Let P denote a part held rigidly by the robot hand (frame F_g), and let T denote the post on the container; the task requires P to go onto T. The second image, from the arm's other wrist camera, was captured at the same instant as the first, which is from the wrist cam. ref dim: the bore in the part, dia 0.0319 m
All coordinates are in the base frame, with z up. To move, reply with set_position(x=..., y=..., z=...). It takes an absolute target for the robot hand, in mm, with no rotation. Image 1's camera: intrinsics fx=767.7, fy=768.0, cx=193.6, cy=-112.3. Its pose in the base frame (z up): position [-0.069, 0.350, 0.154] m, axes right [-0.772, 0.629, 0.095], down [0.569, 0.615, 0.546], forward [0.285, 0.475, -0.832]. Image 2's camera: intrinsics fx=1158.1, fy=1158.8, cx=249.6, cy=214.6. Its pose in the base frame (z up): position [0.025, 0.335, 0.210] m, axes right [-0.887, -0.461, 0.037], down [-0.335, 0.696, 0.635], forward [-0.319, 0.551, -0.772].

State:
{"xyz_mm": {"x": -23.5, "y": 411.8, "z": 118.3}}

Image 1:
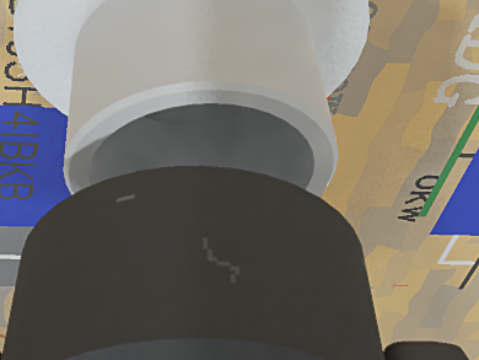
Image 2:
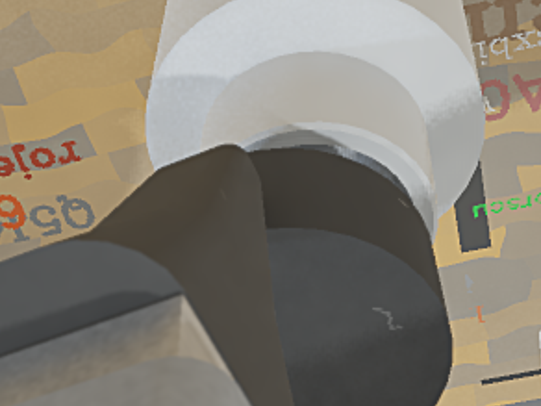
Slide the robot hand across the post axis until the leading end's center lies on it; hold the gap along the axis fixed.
set_position(x=-26.7, y=410.2, z=118.6)
